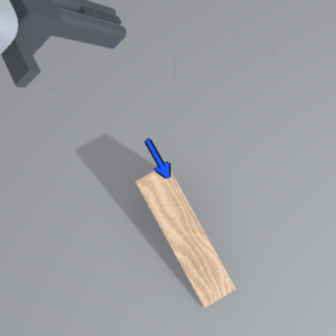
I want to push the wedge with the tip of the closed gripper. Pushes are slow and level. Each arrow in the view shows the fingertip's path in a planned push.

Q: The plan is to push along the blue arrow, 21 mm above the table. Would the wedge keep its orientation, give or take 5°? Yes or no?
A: Yes
